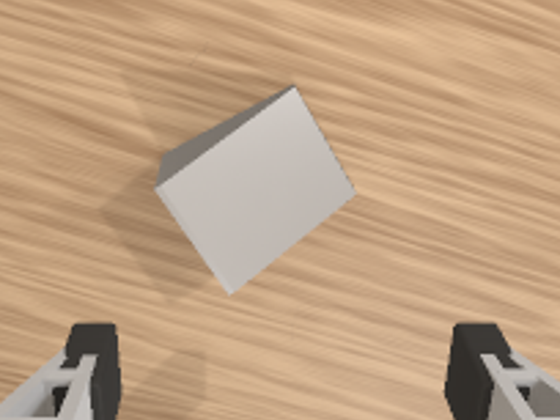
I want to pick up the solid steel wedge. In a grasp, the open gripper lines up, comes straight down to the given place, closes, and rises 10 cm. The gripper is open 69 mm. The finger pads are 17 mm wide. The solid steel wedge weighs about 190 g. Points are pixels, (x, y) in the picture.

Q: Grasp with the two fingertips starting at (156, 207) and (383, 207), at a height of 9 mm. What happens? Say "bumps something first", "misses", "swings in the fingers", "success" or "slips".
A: slips
